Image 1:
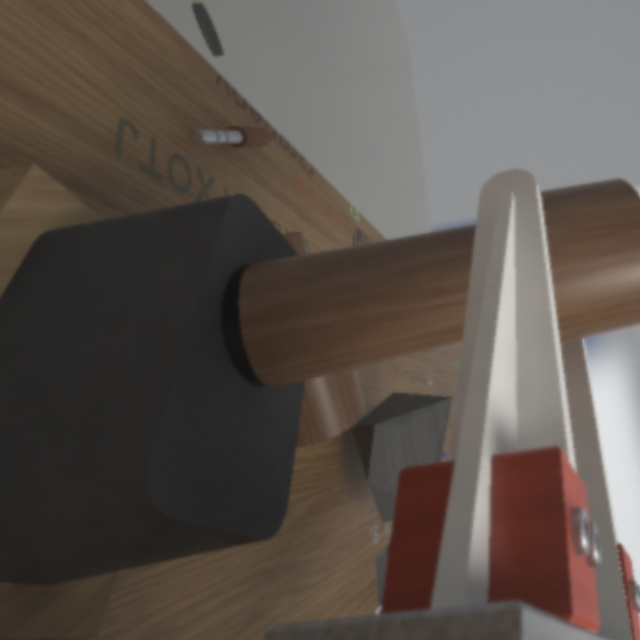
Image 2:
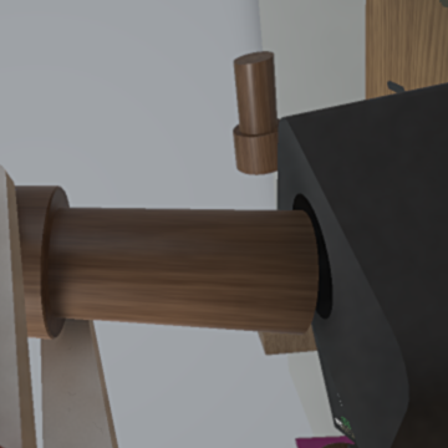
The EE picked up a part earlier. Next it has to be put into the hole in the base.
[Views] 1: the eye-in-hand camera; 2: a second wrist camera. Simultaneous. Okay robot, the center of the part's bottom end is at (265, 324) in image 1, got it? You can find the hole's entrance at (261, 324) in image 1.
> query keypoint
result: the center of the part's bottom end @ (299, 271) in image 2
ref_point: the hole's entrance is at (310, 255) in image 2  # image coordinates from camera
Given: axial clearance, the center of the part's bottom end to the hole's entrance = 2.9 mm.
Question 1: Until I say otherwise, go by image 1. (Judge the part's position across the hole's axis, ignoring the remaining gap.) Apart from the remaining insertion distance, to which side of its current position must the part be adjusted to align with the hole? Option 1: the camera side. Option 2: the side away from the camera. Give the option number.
2
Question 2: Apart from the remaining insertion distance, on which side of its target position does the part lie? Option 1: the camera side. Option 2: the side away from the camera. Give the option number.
1
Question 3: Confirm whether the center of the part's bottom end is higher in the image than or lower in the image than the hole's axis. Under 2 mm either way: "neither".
neither
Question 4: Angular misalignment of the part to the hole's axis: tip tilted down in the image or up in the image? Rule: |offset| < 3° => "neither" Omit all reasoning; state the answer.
neither
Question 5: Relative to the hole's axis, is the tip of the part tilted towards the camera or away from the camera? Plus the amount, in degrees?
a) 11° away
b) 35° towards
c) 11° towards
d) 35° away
c
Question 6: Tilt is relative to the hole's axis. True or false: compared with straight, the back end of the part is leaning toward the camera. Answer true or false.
false
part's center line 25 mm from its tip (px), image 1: (378, 301)
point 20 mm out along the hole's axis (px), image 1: (345, 307)
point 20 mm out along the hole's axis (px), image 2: (218, 267)
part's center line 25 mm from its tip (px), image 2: (186, 267)
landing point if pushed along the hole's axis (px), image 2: (312, 270)
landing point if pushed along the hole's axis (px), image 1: (252, 327)
